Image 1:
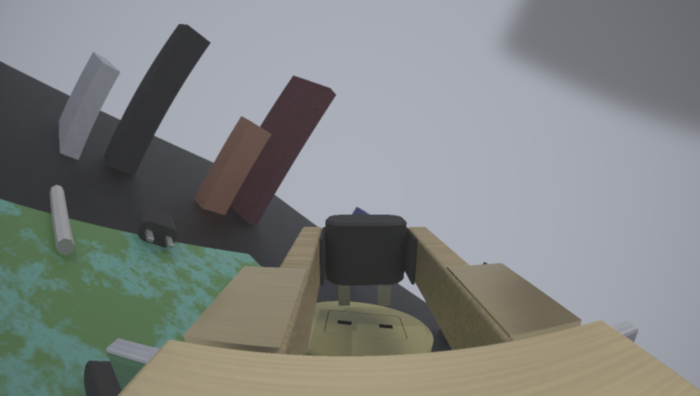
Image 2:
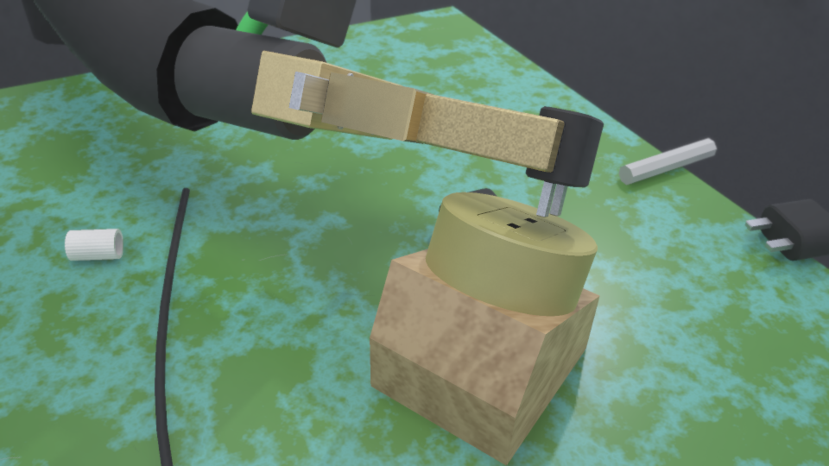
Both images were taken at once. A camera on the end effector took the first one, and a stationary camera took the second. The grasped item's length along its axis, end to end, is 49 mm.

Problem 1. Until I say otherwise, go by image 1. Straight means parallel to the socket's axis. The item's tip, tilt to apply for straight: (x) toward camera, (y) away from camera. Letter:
x

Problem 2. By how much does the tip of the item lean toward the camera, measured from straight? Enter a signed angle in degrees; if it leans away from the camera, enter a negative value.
-8°

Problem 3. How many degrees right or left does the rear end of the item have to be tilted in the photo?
5° right.

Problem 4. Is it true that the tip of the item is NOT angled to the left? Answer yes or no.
yes

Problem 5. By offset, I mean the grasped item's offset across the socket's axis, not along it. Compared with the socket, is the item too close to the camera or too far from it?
Too far

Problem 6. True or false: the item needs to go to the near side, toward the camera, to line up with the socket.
True

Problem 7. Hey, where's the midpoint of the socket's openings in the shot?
[365, 324]

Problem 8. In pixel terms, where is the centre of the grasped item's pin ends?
[364, 304]

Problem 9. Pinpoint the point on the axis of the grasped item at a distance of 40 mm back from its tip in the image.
[365, 235]

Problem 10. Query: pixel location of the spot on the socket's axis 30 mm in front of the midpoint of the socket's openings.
[372, 271]

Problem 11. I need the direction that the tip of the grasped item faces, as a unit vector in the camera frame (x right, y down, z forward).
[0.00, 0.99, 0.11]

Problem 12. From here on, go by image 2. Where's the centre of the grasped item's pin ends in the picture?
[548, 215]

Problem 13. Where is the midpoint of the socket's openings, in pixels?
[522, 223]

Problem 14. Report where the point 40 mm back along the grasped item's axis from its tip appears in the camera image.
[569, 132]

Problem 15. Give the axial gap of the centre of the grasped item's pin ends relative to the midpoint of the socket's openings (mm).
7.8 mm

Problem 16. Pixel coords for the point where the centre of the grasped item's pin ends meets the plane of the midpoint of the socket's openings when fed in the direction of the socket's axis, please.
[543, 230]

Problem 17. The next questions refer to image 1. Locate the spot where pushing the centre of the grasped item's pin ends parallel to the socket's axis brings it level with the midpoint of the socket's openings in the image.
[362, 317]

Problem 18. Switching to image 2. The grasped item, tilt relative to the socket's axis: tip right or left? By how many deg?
Right, 5°

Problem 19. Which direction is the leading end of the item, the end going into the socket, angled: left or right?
right
